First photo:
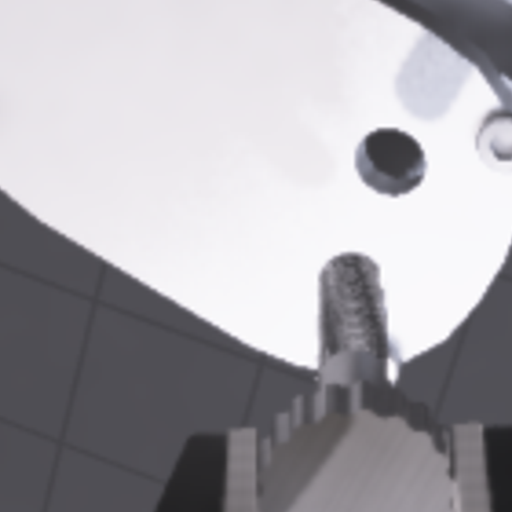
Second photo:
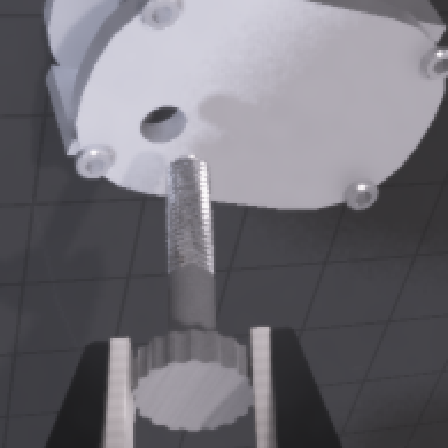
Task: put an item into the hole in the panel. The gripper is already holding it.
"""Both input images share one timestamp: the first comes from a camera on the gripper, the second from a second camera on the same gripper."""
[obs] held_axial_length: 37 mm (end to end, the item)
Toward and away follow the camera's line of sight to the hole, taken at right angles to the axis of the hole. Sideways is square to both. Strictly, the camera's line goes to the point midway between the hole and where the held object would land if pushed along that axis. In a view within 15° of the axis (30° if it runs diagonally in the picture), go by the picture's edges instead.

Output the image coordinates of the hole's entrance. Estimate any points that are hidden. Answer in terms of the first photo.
(390,162)
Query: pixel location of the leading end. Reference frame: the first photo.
(351,280)
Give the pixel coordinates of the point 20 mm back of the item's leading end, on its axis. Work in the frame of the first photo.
(353,385)
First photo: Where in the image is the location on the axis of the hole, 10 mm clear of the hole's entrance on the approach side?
(366,203)
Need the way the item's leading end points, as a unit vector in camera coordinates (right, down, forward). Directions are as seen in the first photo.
[0.00, -0.22, 0.97]
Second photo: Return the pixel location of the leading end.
(188,170)
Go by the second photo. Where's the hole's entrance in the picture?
(163,124)
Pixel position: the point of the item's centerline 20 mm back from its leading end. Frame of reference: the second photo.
(191,283)
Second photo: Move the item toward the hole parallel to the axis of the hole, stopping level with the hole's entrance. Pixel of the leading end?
(160,98)
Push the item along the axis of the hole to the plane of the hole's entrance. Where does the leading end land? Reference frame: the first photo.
(389,212)
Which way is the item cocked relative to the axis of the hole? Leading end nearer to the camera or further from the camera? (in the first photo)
Further
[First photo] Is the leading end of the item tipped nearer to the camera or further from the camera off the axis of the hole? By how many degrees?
6.8 degrees further
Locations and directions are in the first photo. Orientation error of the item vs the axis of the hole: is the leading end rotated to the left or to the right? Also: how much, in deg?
12.2 degrees left
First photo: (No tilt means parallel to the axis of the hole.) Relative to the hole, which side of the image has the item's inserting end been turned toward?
Left
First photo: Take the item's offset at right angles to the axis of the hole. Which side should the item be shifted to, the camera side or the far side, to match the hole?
The camera side, 4.6 mm.
